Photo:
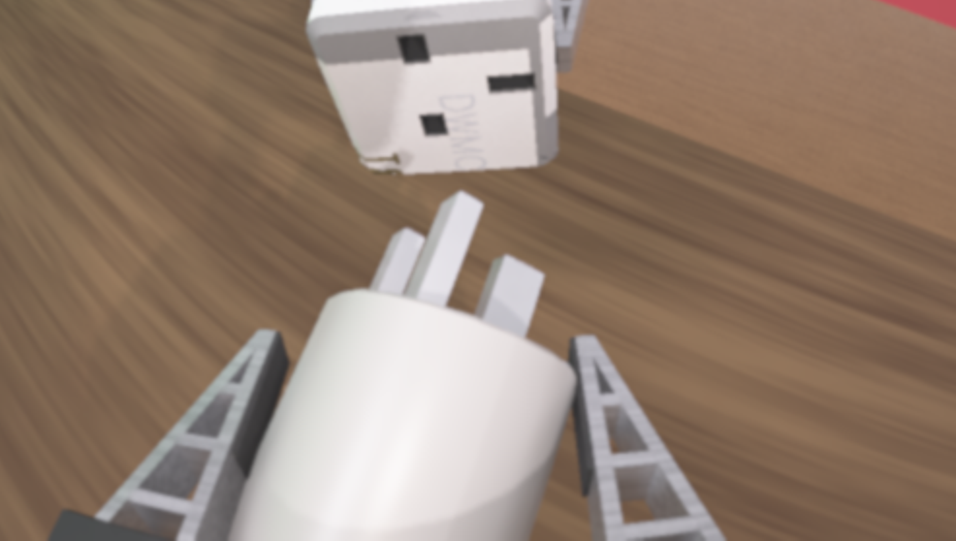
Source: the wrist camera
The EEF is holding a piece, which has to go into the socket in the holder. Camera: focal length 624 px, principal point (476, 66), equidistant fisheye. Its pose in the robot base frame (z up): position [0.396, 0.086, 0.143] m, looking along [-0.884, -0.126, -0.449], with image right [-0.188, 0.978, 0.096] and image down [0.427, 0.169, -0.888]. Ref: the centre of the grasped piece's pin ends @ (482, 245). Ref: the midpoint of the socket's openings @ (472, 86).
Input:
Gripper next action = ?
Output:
Tilt the piece's rear end 18° right and 4° toward the camera, pivoting on its tip. Twist it 36° counterclockwise, as seen from its rear end. Move the piece 2.1 mm left and 3.6 mm toward the camera. Then guide it straight in.

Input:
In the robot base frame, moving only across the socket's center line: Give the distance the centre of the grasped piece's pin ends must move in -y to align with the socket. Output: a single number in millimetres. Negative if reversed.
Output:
2.1

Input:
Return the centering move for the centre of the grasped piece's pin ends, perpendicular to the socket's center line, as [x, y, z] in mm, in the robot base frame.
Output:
[1.6, -2.1, 3.2]

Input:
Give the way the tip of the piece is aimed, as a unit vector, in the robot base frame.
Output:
[-0.91, 0.11, 0.40]

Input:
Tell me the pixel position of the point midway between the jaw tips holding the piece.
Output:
(423, 355)

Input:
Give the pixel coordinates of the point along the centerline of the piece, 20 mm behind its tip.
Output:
(442, 356)

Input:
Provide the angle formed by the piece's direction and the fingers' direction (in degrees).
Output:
33°

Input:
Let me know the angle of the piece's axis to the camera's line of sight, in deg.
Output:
67°

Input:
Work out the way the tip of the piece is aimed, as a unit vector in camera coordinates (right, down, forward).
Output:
[0.32, -0.73, 0.61]

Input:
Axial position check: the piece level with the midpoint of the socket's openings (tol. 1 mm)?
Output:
no

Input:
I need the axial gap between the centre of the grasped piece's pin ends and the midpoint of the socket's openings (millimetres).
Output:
32.6 mm

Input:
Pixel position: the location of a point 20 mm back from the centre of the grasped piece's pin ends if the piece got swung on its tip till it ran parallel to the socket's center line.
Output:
(482, 360)

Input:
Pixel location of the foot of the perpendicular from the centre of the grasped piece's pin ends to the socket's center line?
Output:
(470, 235)

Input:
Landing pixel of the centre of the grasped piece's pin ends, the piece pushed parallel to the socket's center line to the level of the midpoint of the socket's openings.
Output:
(483, 98)
